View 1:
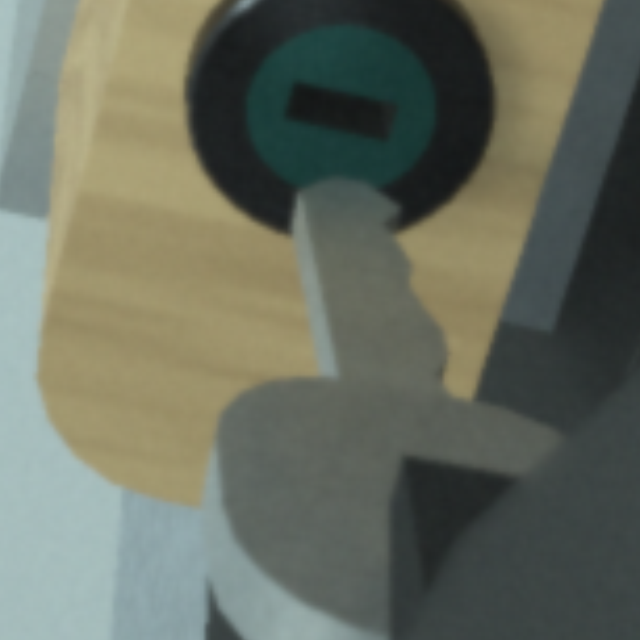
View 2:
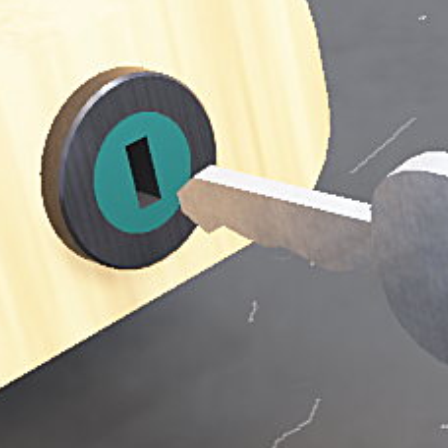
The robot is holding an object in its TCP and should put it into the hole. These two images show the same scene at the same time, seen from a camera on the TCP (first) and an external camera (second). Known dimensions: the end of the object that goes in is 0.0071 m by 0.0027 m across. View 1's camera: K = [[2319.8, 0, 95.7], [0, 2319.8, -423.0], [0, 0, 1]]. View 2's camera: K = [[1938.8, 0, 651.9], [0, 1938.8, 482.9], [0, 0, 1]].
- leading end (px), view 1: (344, 197)
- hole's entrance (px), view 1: (340, 111)
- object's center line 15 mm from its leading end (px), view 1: (373, 313)
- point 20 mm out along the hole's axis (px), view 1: (366, 275)
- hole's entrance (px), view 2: (143, 173)
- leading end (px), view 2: (188, 196)
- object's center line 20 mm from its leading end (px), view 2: (338, 234)
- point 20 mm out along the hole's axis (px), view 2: (274, 214)
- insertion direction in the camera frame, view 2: [-0.80, -0.29, 0.52]
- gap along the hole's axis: 8.8 mm
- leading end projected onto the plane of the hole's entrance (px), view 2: (132, 178)
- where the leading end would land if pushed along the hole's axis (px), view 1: (334, 129)
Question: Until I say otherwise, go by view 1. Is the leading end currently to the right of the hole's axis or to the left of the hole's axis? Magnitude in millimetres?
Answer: 0.7 mm left
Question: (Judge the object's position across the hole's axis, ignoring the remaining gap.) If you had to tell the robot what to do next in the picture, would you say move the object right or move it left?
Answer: I'd say move it right.
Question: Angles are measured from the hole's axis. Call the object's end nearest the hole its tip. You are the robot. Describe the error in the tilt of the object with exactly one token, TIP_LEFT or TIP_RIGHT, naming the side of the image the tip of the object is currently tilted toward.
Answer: TIP_LEFT
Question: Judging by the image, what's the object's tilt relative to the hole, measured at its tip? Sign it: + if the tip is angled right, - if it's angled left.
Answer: -3°
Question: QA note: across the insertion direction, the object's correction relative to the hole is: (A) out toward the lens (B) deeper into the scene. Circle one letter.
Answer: A
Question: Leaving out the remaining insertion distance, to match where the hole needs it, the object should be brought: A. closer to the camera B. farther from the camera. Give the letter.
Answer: A
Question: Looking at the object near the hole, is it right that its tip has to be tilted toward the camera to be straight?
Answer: Yes
